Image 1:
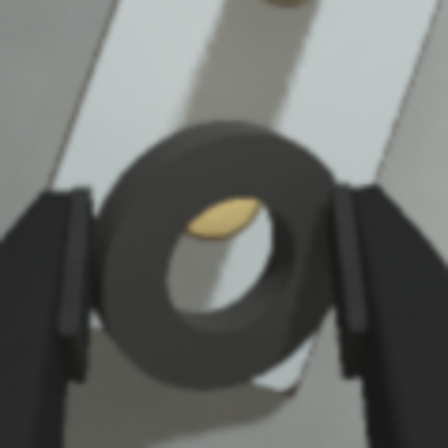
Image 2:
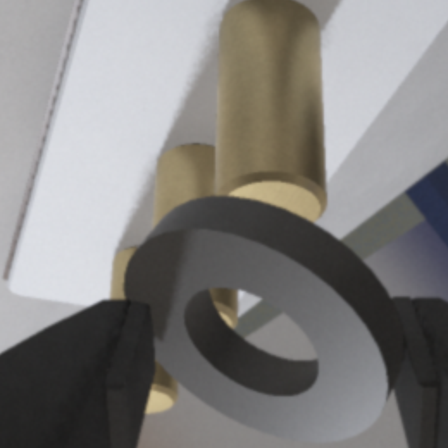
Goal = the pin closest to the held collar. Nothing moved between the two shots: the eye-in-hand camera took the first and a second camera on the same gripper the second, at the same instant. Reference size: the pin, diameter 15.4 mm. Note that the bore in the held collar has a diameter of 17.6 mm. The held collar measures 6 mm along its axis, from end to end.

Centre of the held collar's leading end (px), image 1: (211, 248)
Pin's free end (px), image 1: (211, 189)
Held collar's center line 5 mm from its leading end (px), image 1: (228, 263)
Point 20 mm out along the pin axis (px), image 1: (212, 205)
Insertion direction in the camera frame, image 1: [-0.01, 0.02, 1.00]
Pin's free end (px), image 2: (270, 210)
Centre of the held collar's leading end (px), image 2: (273, 308)
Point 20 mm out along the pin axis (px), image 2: (271, 344)
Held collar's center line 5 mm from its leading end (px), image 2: (254, 337)
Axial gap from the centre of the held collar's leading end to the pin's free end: 0.0179 m
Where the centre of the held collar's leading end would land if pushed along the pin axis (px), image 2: (272, 185)
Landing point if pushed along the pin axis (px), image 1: (210, 229)
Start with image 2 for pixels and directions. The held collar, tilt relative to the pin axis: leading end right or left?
Right
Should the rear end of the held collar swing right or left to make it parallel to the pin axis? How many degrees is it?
26° right
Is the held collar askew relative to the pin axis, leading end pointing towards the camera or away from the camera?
Away
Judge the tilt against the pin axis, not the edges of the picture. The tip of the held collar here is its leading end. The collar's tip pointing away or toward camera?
away
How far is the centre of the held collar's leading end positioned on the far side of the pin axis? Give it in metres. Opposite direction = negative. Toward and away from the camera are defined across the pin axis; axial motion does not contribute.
-0.0058
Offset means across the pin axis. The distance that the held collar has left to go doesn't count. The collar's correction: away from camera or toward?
Away from the camera.
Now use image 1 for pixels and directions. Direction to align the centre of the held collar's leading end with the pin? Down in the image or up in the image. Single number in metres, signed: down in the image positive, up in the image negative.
-0.0058
